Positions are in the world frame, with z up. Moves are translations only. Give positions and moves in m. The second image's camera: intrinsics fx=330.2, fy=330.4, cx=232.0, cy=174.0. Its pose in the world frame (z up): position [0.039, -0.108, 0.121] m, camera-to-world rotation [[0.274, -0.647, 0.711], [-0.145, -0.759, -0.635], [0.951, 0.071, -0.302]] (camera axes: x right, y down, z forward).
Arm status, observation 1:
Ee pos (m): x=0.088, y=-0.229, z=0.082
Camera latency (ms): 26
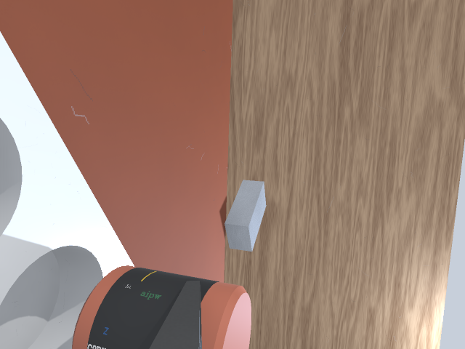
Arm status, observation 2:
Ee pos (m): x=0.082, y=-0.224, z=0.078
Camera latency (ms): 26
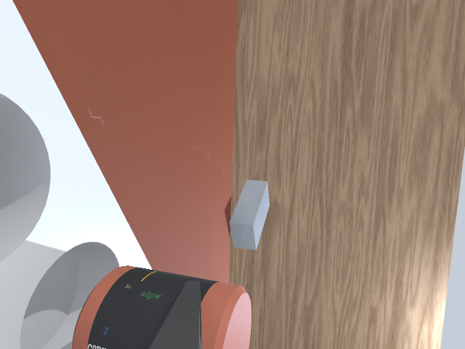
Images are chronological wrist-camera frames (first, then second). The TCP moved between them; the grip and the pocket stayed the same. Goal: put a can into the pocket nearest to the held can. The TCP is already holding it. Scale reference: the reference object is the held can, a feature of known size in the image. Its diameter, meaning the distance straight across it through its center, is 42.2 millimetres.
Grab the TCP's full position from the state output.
x=0.082, y=-0.224, z=0.078
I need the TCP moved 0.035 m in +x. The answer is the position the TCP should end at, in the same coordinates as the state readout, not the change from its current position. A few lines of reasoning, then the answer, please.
Now at x=0.082, y=-0.224, z=0.078
Move by x=0.035, y=0.000, z=0.000
x: 0.082 + 0.035 = 0.117
y: -0.224 + 0.000 = -0.224
z: 0.078 + 0.000 = 0.078
Final answer: x=0.117, y=-0.224, z=0.078
